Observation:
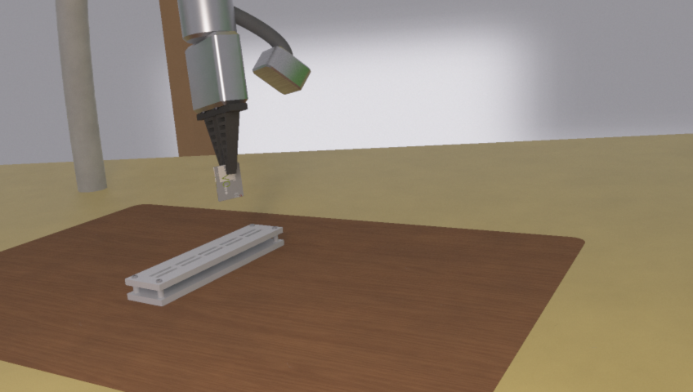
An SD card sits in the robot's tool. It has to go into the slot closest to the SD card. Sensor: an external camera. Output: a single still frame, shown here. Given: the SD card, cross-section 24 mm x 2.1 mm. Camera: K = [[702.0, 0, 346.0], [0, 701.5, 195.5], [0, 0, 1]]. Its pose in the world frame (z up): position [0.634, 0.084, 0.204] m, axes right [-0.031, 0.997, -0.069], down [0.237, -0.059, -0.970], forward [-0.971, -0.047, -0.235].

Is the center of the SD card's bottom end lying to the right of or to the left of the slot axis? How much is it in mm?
Right, 0.8 mm
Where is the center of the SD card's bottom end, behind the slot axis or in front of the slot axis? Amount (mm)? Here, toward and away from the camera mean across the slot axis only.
Unclear from this view: somewhere between 11.0 mm in front and 3.0 mm behind. A closer look or another angle would help.
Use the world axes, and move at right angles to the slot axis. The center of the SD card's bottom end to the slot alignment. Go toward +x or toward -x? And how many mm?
Unclear from this view: probably between 1.0 mm -x and 11.0 mm +x. A closer look or another angle would help.
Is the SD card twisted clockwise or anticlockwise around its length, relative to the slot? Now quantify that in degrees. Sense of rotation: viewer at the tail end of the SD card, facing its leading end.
Clockwise, 28°
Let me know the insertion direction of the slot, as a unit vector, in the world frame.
[0.00, 0.00, -1.00]
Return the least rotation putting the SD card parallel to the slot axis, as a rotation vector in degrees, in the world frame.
[-1, -2, 0]
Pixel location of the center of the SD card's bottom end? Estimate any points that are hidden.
[231, 198]
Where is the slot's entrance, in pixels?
[235, 241]
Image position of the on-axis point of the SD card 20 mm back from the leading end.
[228, 177]
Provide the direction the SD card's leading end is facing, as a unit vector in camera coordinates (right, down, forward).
[0.10, 0.96, 0.27]
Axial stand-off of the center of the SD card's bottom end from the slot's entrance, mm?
40.8 mm
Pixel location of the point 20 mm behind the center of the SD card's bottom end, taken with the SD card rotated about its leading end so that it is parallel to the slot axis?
[228, 177]
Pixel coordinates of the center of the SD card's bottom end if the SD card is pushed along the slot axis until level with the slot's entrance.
[235, 241]
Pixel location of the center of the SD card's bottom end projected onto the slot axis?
[230, 198]
